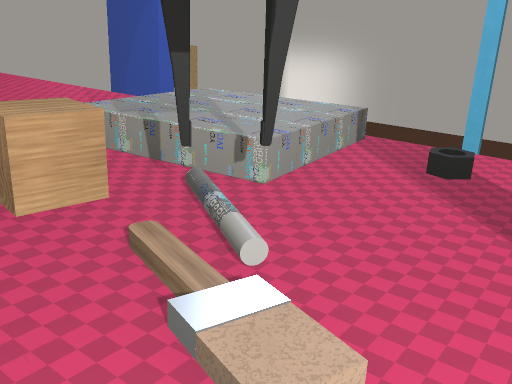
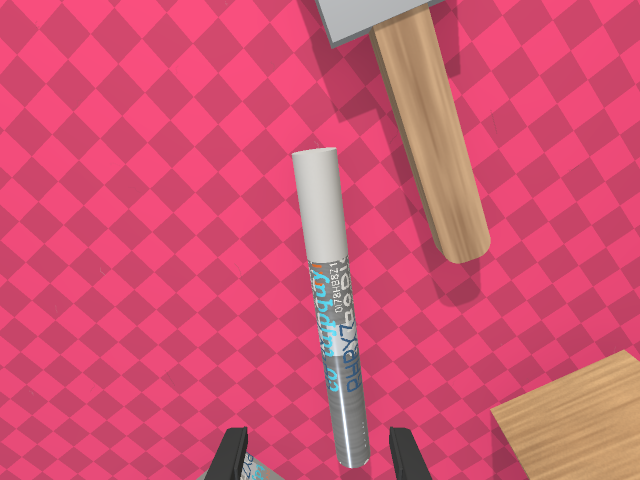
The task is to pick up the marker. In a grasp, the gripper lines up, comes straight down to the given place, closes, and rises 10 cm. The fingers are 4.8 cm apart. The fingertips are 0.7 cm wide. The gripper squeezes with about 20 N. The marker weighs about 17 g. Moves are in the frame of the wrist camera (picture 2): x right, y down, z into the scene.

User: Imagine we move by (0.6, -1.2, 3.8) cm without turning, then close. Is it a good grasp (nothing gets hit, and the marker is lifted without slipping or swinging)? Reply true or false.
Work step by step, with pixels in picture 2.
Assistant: Open fingertips: (278, 362) and (388, 362)
Their height above the table: 0.5 cm
Way in: clear.
The fingers overlap it by 1.1 cm from their tips.
Width at the pads: 1.6 cm
Once gripped, the pads press on it head-on.
Weight: about 17 g
Center of mass: (336, 321), 2.2 cm horizontally from the middle of where it's gripped
The pads can hold that.
Answer: true

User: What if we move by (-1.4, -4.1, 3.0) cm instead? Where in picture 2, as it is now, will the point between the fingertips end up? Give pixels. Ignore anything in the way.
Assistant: (284, 299)

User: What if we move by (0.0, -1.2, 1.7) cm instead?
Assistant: (318, 380)

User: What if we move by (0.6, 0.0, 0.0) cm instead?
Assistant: (335, 433)

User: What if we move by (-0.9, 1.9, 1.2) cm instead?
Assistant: (294, 470)
